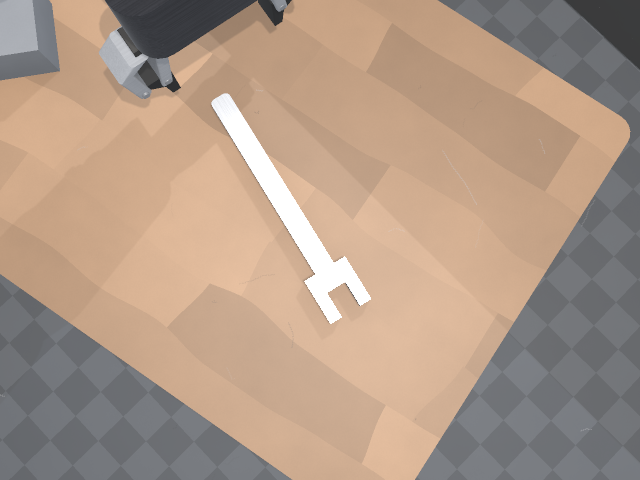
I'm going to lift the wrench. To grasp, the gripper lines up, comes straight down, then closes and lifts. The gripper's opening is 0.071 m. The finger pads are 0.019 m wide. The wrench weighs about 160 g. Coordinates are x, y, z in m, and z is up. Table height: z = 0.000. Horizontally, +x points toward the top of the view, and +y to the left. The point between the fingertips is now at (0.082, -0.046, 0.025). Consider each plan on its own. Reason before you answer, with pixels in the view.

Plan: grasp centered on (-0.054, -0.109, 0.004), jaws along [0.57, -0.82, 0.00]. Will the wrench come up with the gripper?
Open fingertips: (274, 296) and (365, 232)
Their height above the table: 0.004 m
Way in: clear.
The fingers overlap it by 0.004 m from their tips.
Width at the pads: 0.029 m
Once gripped, the pads press on it head-on.
Weight: about 160 g
Center of mass: (289, 212), 0.041 m horizontally from the middle of where it's gripped
The pads can hold that.
Answer: Yes.

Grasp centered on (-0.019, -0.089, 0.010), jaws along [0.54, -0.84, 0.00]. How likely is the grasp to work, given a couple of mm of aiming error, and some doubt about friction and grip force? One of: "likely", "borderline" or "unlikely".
Open fingertips: (240, 237) and (334, 177)
Their height above the table: 0.010 m
Way in: clear.
Between the pads: nothing. They close 0.002 m short of it.
Answer: unlikely

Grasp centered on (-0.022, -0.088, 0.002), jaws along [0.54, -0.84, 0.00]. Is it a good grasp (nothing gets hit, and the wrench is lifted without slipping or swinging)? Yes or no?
Open fingertips: (240, 243) and (333, 185)
Their height above the table: 0.002 m
Way in: clear.
The fingers overlap it by 0.006 m from their tips.
Width at the pads: 0.013 m
Once gripped, the pads press on it head-on.
Weight: about 160 g
Center of mass: (289, 212), 0.001 m horizontally from the middle of where it's gripped
The pads can hold that.
Answer: Yes

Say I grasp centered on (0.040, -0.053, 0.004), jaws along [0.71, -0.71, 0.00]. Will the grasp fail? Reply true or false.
Open fingertips: (195, 157) and (273, 84)
Their height above the table: 0.004 m
Way in: clear.
The fingers overlap it by 0.004 m from their tips.
Width at the pads: 0.017 m
Once gripped, the pads press on it head-on.
Weight: about 160 g
Center of mass: (289, 212), 0.071 m horizontally from the middle of where it's gripped
The pads can hold that.
Answer: false

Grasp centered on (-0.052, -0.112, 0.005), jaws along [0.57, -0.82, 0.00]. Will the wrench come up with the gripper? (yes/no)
Open fingertips: (277, 292) and (369, 229)
Their height above the table: 0.005 m
Way in: clear.
The fingers overlap it by 0.003 m from their tips.
Width at the pads: 0.029 m
Once gripped, the pads press on it head-on.
Weight: about 160 g
Center of mass: (289, 212), 0.041 m horizontally from the middle of where it's gripped
The pads can hold that.
Answer: yes
